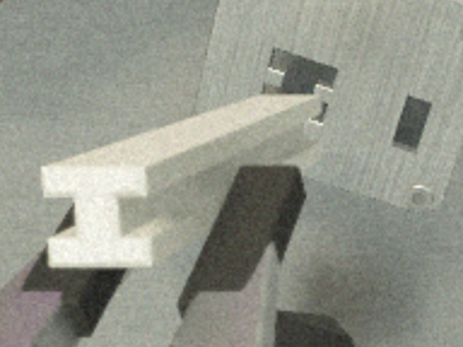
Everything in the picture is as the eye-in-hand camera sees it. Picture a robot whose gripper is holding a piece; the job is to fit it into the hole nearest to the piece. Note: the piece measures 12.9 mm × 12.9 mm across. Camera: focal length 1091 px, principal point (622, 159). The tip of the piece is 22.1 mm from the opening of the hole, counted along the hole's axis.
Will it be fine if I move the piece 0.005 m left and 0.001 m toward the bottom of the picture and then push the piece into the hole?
Not yet. Swing the piece's back end 18.4° toward the bottom of the picture, pivoting on its leading end. Roll it 21.2° clockwise, as seen from its back end. Then make that move, and guide it straight in.
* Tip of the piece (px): (292, 126)
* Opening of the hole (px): (298, 86)
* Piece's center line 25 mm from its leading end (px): (253, 144)
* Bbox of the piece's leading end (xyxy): [264, 99, 320, 152]
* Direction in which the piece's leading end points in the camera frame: [-0.02, -0.16, 0.99]
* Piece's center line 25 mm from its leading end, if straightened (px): (256, 185)
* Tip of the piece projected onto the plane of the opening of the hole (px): (318, 82)
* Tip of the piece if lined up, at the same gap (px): (270, 130)
